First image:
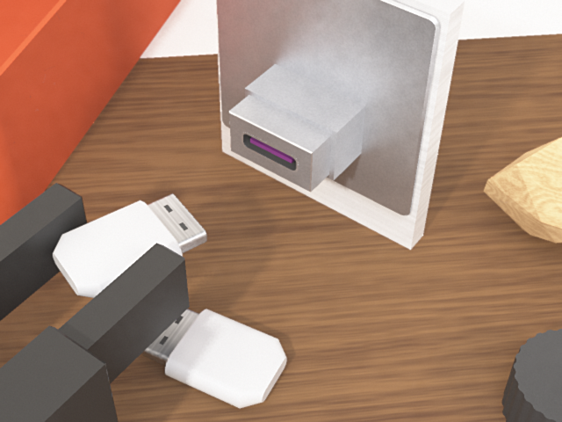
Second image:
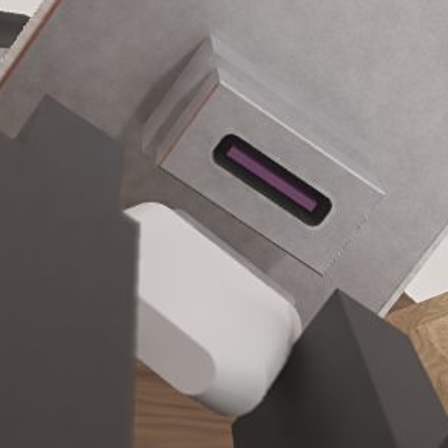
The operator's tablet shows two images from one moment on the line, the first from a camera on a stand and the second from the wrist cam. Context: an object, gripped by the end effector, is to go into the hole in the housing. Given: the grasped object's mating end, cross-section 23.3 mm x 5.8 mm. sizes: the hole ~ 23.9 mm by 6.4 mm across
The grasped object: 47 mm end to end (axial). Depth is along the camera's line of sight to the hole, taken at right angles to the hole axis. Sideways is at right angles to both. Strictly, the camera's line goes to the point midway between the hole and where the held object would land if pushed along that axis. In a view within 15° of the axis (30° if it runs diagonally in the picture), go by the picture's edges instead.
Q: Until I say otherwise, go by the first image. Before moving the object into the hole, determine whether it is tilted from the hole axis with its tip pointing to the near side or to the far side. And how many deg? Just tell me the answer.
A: 10° to the near side
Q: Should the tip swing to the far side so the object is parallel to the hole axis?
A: yes
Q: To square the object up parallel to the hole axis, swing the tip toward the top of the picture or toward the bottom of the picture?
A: up
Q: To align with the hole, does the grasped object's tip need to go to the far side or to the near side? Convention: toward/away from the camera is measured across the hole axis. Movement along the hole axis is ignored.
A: near side
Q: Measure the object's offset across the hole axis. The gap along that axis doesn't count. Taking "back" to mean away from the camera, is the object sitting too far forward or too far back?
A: too far back
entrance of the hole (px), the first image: [269, 152]
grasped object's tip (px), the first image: [189, 217]
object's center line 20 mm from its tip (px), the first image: [138, 240]
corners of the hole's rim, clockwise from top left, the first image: [243, 132], [296, 159], [296, 172], [243, 145]
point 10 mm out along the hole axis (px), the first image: [252, 167]
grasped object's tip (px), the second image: [225, 267]
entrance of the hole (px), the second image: [272, 180]
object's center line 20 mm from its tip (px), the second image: [196, 290]
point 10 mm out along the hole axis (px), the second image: [277, 197]
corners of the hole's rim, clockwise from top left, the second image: [228, 129], [336, 203], [315, 230], [207, 157]
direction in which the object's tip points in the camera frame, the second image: [0.21, 0.00, 0.98]
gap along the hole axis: 36 mm
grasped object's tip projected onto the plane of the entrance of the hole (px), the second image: [214, 193]
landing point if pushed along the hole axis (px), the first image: [253, 160]
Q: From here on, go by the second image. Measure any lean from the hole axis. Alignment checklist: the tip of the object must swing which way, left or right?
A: left
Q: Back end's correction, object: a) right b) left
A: a
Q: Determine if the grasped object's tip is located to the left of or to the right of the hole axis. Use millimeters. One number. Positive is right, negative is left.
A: -11
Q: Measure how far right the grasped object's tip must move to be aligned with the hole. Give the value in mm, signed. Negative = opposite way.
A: 11
